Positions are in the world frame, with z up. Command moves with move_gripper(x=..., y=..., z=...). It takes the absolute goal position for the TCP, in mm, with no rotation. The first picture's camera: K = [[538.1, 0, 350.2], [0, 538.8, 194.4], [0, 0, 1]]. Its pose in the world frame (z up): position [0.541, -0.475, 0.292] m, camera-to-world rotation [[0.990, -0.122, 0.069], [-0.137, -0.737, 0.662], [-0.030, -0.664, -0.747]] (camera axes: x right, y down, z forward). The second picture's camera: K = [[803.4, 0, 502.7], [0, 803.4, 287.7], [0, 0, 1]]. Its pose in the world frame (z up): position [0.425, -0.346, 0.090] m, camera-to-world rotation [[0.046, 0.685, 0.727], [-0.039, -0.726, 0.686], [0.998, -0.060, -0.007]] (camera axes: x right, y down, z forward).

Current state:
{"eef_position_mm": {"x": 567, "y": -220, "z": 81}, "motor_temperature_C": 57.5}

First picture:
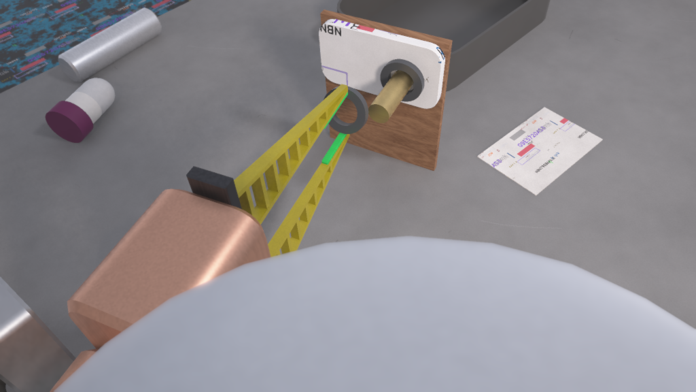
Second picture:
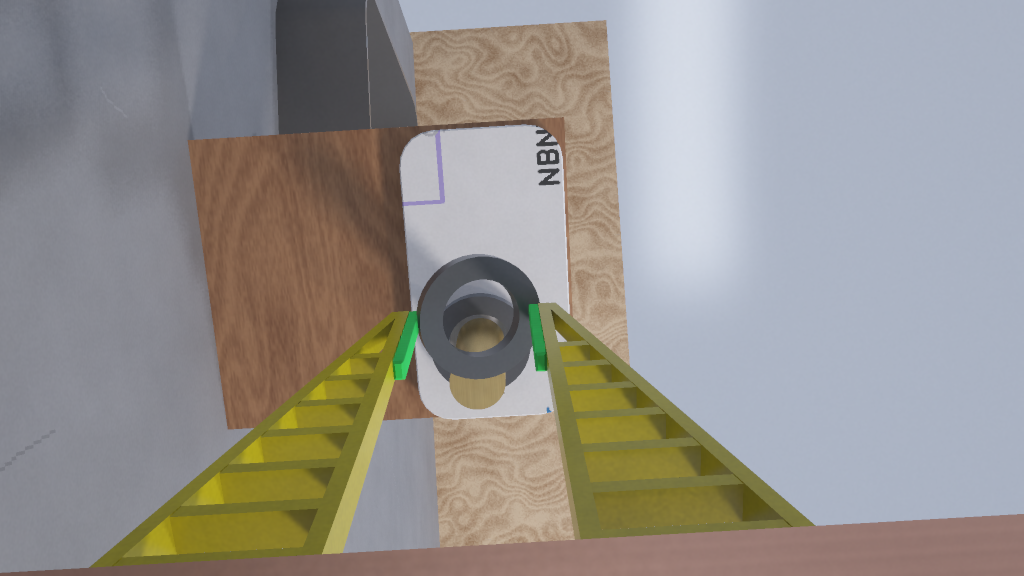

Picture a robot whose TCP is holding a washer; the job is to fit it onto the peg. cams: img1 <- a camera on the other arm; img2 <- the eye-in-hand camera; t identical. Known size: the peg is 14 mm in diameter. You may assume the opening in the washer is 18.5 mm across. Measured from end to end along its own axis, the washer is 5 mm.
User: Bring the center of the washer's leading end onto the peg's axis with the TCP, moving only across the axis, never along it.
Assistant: move_gripper(x=582, y=-231, z=80)
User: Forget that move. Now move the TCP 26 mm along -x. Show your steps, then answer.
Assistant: Now at {"x": 567, "y": -220, "z": 81}
Move by {"x": -26, "y": 0, "z": 0}
x: 567 - 26 = 541
y: -220 + 0 = -220
z: 81 + 0 = 81
=> move_gripper(x=541, y=-220, z=81)
